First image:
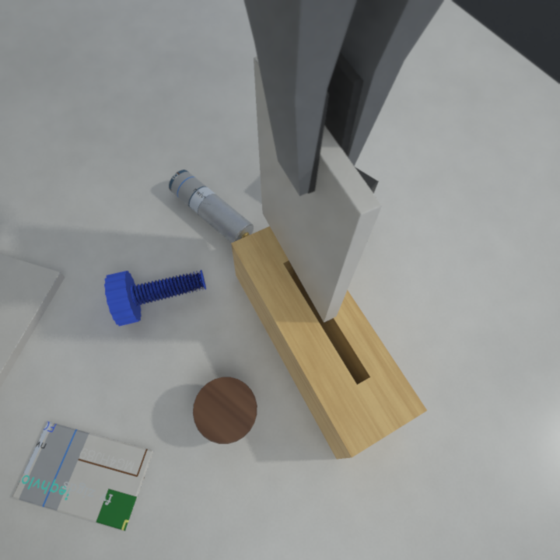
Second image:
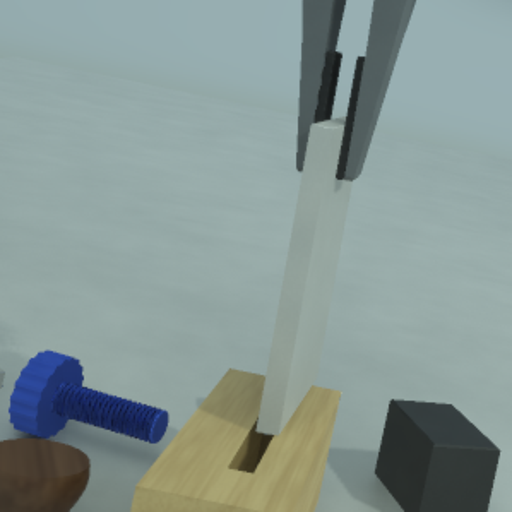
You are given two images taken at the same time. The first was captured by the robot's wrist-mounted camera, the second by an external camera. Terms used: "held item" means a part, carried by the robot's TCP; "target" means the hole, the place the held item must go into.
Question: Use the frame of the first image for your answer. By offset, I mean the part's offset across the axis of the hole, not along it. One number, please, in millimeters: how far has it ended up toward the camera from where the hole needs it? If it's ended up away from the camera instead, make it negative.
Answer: -21 mm
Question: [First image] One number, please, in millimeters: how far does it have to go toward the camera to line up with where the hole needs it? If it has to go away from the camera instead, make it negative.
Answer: +21 mm
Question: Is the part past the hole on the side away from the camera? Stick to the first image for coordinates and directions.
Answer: Yes
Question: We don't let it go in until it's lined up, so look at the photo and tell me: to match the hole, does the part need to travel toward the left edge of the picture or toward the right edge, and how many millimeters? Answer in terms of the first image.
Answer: Toward the right edge, 16 mm
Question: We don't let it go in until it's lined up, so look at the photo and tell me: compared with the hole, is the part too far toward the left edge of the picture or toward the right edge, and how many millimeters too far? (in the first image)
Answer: Toward the left edge, 16 mm
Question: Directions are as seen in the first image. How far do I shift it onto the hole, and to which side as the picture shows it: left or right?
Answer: 16 mm to the right
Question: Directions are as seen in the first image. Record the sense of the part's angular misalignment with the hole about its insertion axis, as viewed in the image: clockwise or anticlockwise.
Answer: clockwise
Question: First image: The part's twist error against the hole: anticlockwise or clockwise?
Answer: The twist error is clockwise.
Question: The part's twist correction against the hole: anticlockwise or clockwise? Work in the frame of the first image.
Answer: The twist correction is anticlockwise.
